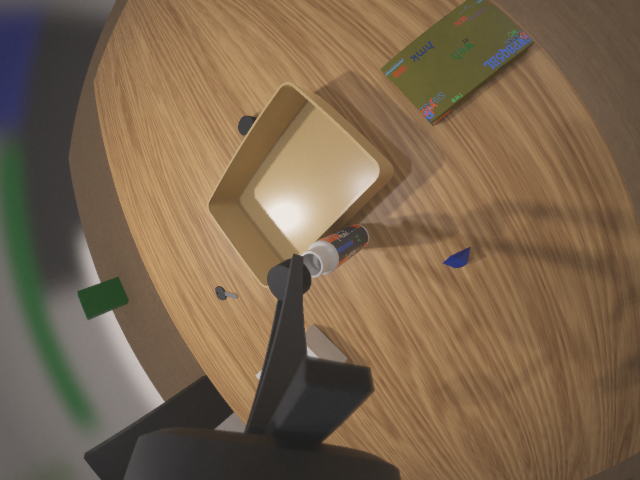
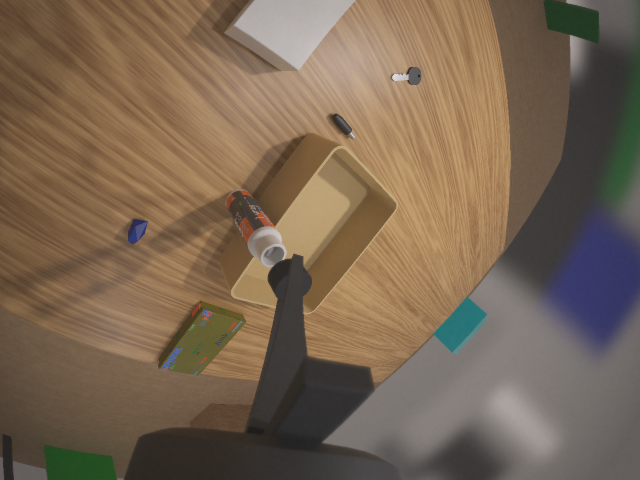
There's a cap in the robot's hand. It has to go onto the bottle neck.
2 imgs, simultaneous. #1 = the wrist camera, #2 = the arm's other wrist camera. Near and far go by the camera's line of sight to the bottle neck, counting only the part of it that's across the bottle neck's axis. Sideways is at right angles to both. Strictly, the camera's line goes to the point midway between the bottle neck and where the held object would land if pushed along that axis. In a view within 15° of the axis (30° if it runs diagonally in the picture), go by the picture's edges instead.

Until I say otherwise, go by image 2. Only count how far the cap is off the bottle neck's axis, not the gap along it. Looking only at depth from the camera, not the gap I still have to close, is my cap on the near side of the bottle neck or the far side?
It's on the near side.
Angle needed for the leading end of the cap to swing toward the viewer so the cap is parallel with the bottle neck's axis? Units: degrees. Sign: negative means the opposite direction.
+2
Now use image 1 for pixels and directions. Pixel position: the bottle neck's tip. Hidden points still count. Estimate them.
(310, 264)
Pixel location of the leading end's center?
(295, 276)
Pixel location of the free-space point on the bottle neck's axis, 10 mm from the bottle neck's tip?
(303, 269)
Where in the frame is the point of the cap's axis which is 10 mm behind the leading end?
(286, 282)
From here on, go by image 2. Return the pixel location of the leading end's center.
(285, 273)
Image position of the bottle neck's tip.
(273, 256)
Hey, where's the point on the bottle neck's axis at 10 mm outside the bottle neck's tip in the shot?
(279, 264)
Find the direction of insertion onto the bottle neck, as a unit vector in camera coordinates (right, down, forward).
[-0.50, -0.53, 0.68]
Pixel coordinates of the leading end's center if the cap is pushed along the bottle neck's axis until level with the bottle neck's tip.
(272, 255)
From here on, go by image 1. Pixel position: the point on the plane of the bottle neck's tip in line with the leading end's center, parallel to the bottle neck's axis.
(311, 266)
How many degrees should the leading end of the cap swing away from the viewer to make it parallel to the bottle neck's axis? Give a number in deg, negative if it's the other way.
-1
